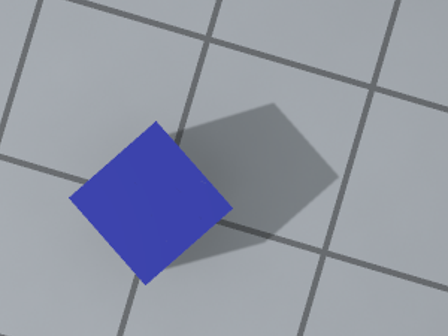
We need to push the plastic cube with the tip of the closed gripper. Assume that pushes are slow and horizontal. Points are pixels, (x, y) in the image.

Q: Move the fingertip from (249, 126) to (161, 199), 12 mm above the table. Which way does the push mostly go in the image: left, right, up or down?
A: left

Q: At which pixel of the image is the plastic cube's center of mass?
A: (155, 203)

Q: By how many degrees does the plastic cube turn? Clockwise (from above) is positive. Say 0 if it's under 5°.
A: 0
